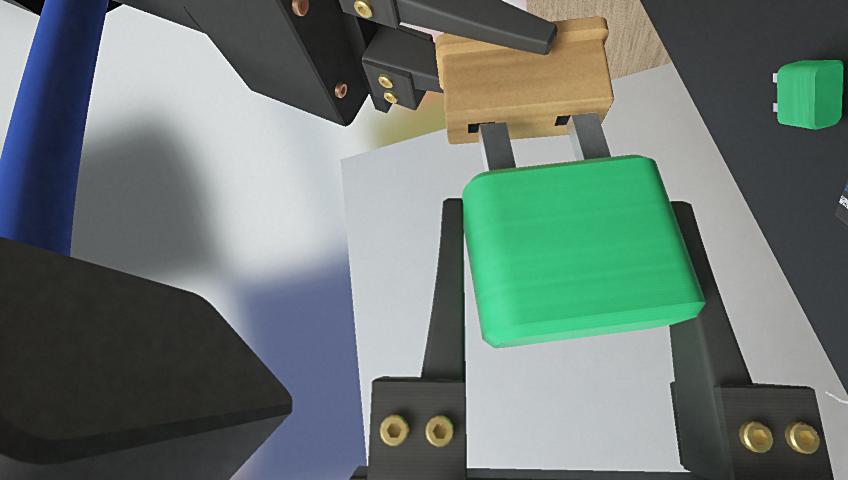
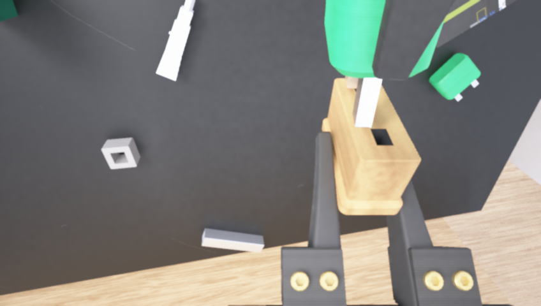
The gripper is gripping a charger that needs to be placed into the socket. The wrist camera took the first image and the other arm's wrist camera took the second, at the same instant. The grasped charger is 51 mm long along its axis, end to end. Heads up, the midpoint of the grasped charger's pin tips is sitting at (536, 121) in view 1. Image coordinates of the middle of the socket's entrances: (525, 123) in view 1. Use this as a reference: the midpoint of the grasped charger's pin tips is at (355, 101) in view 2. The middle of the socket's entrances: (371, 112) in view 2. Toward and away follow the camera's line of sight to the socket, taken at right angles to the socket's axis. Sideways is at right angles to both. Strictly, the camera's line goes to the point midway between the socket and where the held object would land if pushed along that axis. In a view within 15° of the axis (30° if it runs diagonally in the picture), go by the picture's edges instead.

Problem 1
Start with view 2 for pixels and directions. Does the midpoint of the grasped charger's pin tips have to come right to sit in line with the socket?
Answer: Yes

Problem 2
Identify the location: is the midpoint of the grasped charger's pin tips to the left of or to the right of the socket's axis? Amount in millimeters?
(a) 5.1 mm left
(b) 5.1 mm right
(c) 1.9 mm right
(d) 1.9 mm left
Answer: a

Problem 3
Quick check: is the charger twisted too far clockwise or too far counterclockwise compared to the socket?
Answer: clockwise

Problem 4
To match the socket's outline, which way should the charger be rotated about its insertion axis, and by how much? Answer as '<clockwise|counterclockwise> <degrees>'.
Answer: counterclockwise 7

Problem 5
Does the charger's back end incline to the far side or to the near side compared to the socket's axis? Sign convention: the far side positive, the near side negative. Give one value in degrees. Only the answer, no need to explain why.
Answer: 4

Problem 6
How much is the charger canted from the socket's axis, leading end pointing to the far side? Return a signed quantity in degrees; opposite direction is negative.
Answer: -4

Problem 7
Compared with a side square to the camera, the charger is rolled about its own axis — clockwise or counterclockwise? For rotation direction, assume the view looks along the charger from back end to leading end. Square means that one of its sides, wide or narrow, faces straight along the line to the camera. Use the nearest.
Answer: Counterclockwise

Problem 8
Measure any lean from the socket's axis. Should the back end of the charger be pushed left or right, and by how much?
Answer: Right, 4°
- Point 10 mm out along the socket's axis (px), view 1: (529, 159)
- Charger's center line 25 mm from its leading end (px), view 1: (560, 216)
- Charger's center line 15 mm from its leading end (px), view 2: (364, 50)
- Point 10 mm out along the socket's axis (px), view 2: (380, 82)
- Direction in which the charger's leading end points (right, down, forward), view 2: [0.04, 0.77, 0.64]
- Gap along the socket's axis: 2.6 mm
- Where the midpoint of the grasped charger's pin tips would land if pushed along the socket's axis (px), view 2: (354, 108)
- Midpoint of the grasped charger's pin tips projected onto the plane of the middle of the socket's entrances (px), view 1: (535, 112)
